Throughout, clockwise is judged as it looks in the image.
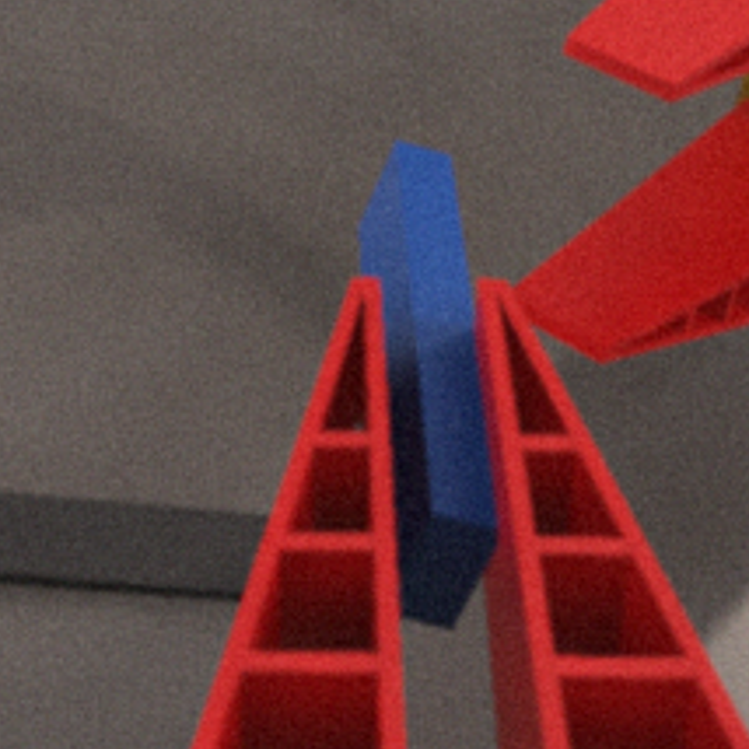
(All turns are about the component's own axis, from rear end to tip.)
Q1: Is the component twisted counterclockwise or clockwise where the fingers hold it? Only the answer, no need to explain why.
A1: Clockwise

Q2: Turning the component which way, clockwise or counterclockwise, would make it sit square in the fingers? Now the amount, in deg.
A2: Counterclockwise, 18°
